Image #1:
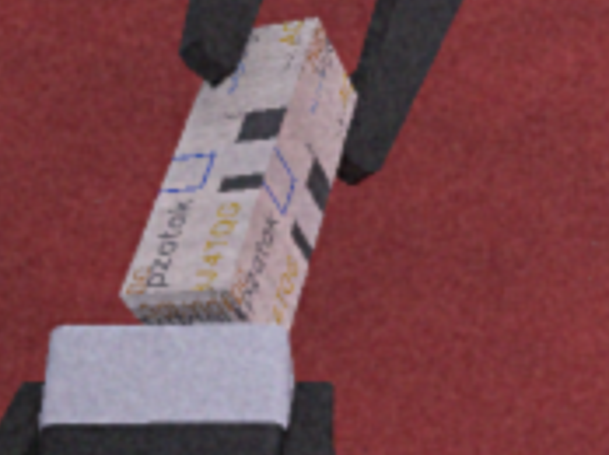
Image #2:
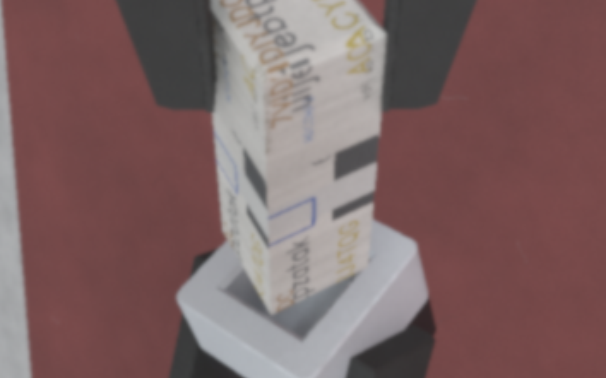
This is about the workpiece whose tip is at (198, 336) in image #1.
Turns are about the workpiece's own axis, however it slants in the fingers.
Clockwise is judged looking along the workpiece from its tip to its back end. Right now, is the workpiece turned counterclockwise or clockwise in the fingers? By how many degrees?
Clockwise, 28°
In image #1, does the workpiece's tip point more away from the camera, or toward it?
Toward
